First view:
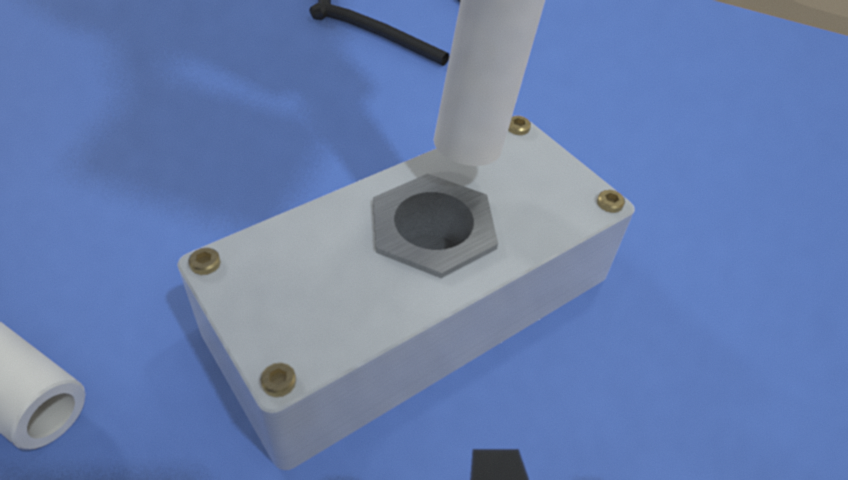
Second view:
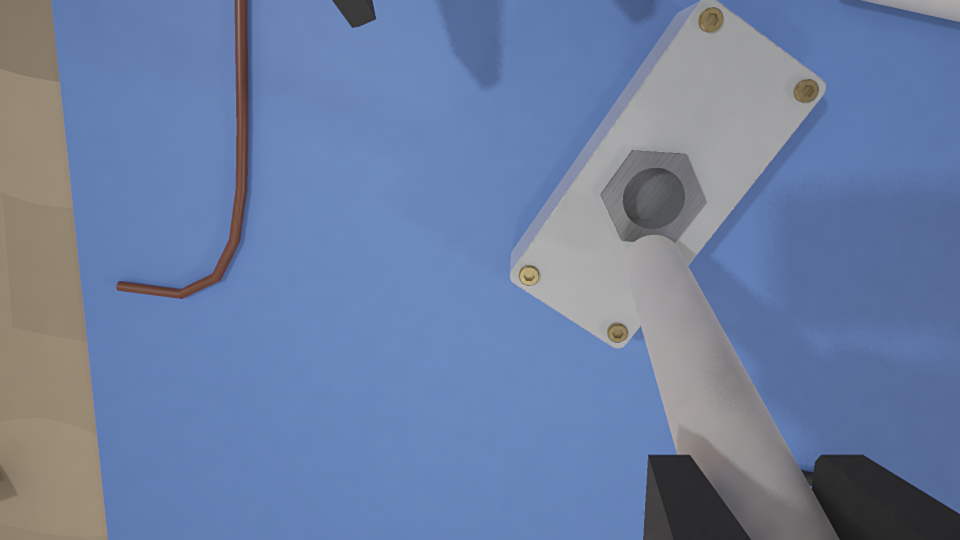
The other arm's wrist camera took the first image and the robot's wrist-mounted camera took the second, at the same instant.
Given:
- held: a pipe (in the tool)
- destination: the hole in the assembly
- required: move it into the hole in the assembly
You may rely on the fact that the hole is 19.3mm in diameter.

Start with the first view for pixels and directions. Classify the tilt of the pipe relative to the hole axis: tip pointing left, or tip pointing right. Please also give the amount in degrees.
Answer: left, 5°

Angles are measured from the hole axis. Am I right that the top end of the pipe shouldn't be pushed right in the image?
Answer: Yes

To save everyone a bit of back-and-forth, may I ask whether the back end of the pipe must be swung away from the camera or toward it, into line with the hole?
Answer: Toward

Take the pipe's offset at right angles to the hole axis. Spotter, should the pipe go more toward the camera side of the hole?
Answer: Yes

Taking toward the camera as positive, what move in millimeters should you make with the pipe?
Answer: 16.5 mm
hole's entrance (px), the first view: x=434, y=219
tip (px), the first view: x=467, y=144
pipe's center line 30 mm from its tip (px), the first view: x=495, y=30
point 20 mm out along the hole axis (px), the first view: x=440, y=156
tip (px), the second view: x=652, y=261
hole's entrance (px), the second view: x=653, y=198
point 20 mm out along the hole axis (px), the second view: x=669, y=210
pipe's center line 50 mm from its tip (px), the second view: x=685, y=340
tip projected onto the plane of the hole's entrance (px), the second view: x=645, y=252
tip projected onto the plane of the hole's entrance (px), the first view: x=463, y=176
